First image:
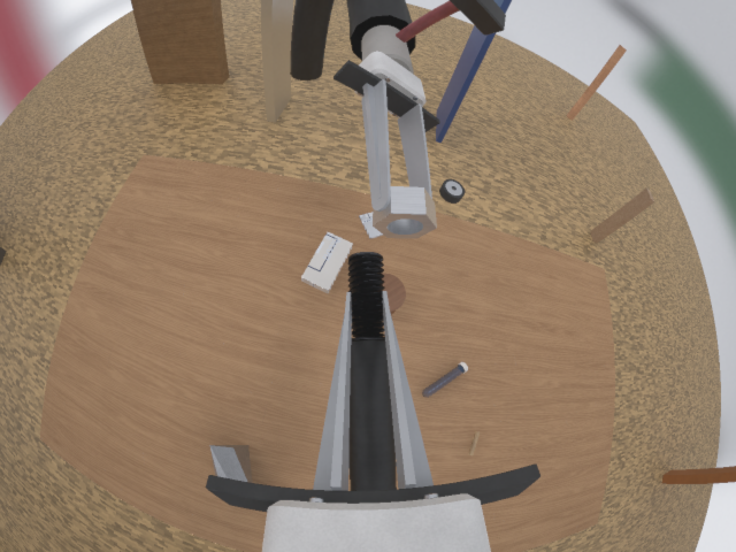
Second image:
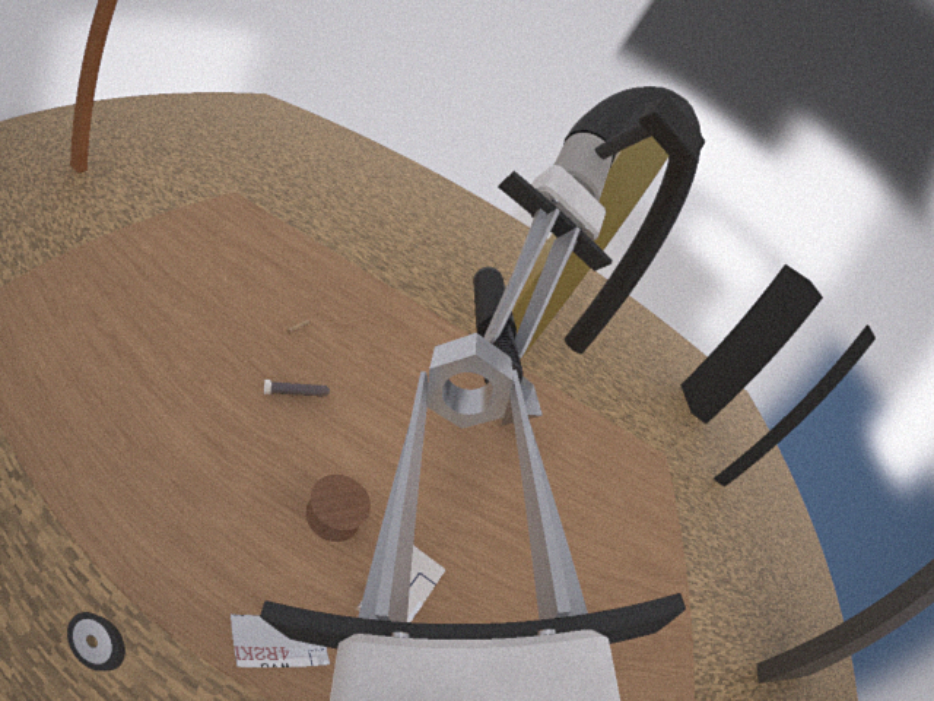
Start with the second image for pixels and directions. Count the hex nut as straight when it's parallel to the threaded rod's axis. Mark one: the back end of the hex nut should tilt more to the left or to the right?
right
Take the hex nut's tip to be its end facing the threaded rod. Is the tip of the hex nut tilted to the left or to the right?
The tip is tilted to the right.
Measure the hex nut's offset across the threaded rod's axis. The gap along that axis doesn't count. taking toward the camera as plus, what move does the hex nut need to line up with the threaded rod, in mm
-20.9 mm
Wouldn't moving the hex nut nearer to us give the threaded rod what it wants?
No
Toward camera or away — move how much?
20.9 mm away from the camera.
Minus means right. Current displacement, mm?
18.2 mm
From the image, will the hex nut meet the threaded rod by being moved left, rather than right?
No
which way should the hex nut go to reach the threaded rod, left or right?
right
